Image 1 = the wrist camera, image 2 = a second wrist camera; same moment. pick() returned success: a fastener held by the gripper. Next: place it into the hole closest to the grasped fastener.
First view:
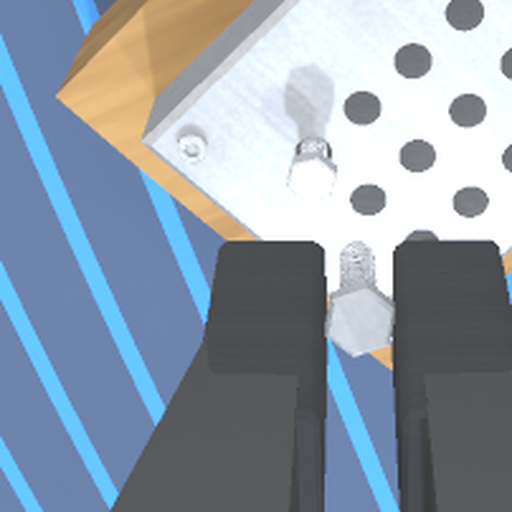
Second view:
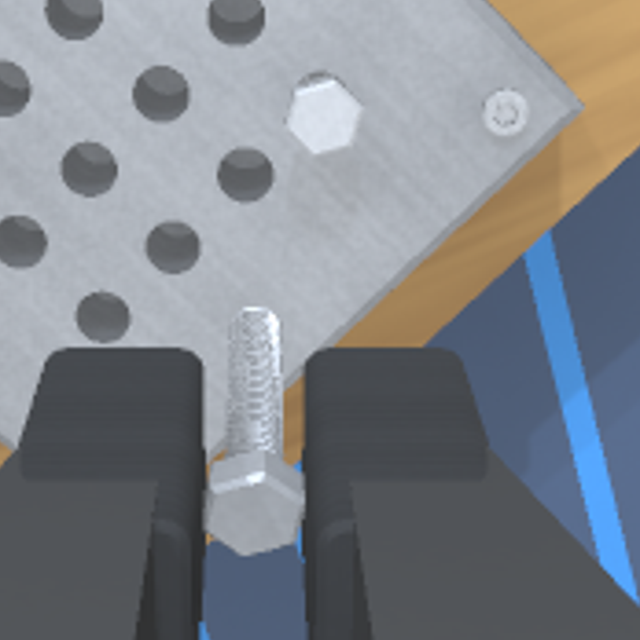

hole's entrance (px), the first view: (362, 108)
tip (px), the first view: (357, 256)
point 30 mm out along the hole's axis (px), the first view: (364, 214)
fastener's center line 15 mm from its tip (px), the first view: (359, 300)
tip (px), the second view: (256, 327)
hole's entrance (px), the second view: (245, 175)
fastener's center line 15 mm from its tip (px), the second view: (254, 452)
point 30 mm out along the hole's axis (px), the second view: (244, 267)
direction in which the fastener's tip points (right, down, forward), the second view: [0.01, -0.61, 0.79]
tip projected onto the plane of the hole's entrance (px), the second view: (255, 187)
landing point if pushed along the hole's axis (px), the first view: (355, 100)

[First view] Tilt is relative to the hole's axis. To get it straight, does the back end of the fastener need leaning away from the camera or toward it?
Away from the camera

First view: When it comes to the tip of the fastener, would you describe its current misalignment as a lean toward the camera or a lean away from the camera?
Away

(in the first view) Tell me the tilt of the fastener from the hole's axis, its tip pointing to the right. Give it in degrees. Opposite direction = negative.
-1

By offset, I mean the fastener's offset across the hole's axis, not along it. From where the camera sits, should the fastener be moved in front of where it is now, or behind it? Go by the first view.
behind
